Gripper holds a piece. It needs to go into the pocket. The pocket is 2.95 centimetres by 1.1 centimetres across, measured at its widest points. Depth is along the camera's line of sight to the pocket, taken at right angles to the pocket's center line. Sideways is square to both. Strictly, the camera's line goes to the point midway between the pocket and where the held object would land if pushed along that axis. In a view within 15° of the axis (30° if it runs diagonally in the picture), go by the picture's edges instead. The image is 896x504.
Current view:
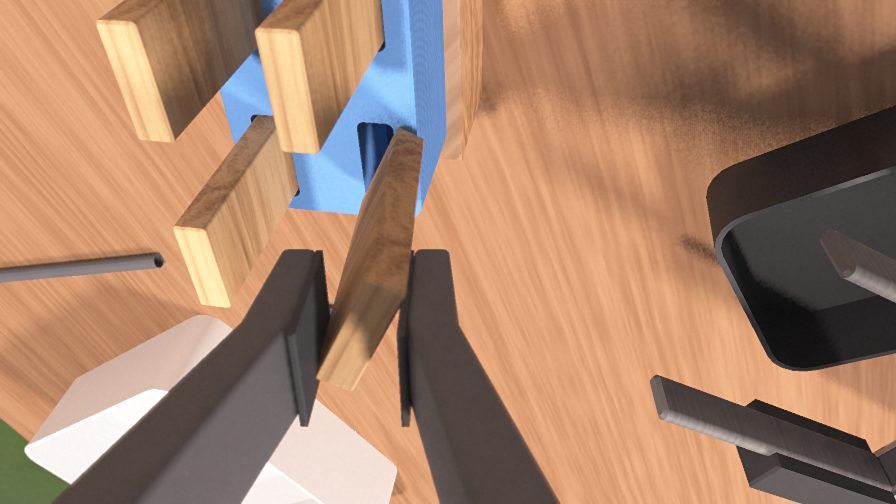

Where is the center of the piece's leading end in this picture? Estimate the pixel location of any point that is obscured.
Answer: (392, 171)
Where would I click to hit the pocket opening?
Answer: (379, 165)
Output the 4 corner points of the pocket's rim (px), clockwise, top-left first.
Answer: (355, 121), (392, 124), (400, 205), (366, 202)
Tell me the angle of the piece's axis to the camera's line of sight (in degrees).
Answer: 24 degrees
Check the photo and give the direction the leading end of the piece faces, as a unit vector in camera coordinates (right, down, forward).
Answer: [0.01, -0.50, 0.86]
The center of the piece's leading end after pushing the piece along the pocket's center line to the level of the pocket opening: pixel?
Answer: (395, 163)
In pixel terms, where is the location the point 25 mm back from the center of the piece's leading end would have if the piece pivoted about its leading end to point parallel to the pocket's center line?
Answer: (370, 224)
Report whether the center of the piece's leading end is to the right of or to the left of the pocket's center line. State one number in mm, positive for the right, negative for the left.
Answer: +4
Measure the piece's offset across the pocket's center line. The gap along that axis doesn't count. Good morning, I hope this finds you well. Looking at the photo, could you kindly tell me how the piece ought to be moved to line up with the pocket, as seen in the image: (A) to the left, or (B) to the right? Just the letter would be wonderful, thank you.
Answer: A
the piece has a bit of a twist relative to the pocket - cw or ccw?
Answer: cw
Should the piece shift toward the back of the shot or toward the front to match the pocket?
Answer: Toward the back
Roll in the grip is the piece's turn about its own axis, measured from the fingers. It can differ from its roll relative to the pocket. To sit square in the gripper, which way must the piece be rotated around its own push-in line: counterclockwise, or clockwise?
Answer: It must be rotated counterclockwise, by 27 degrees.
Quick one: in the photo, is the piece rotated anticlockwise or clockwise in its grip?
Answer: It's rotated clockwise in its grip.
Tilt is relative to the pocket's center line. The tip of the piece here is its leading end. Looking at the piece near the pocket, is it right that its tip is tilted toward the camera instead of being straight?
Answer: No
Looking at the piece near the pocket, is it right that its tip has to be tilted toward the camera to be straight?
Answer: Yes
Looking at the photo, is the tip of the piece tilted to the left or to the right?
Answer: To the left.
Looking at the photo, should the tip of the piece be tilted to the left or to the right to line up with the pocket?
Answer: To the right.
